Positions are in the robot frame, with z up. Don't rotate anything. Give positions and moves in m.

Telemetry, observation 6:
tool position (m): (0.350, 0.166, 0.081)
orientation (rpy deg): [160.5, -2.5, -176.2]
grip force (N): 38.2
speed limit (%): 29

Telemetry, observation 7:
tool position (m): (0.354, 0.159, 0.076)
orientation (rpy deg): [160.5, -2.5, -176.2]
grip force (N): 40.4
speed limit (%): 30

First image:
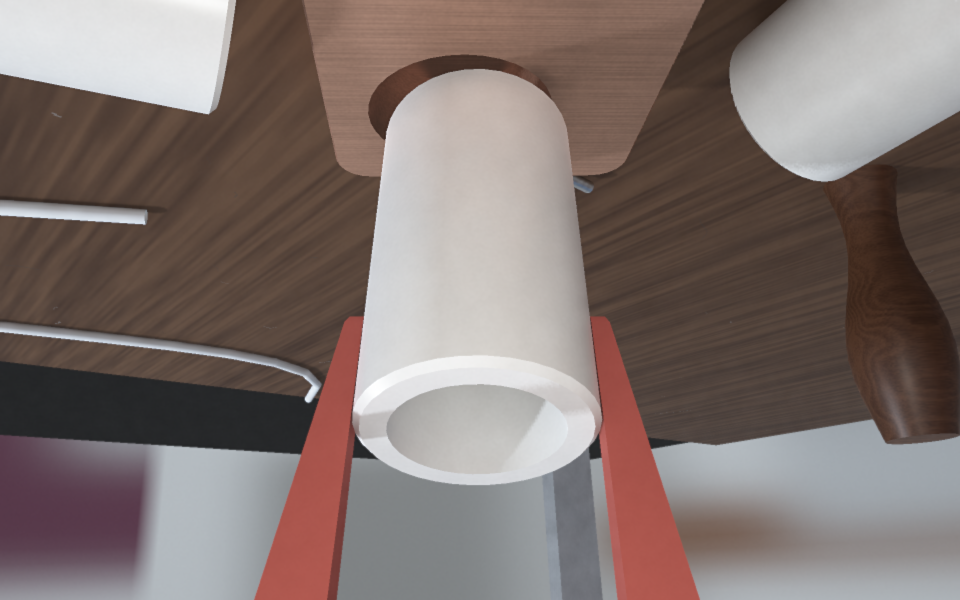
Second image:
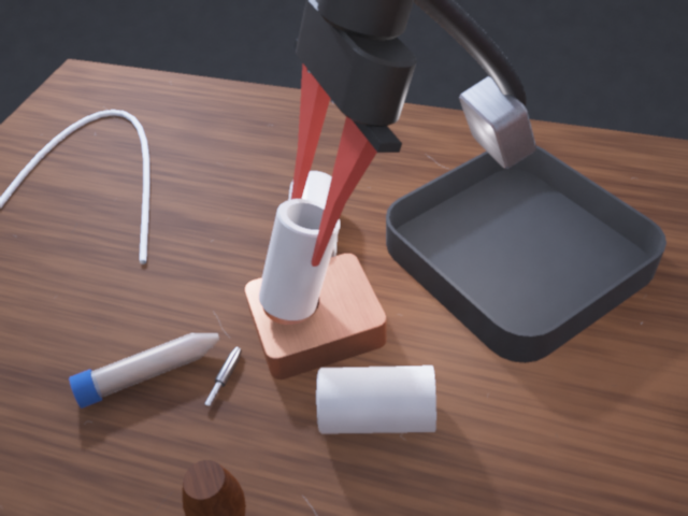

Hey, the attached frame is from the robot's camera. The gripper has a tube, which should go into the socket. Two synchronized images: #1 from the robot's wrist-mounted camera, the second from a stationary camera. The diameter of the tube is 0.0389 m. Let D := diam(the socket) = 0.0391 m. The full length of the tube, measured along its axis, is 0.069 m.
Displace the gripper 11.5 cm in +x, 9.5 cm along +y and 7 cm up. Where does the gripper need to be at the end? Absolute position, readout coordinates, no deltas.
(0.469, 0.254, 0.146)
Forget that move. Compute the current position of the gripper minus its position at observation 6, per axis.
(0.004, -0.007, -0.005)
